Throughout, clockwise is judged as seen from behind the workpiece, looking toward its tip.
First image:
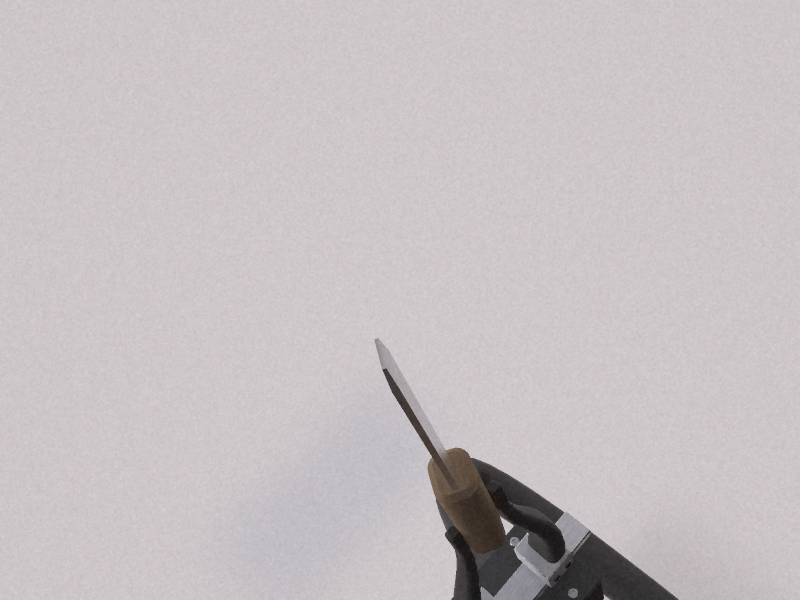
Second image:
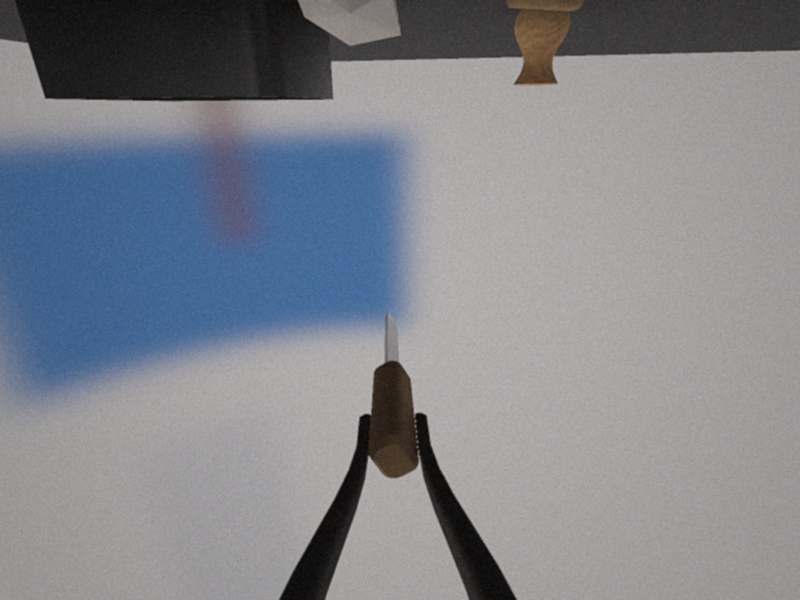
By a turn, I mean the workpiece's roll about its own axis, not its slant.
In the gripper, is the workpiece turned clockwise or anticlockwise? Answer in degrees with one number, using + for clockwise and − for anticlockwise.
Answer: -30
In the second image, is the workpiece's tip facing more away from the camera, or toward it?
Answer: Away
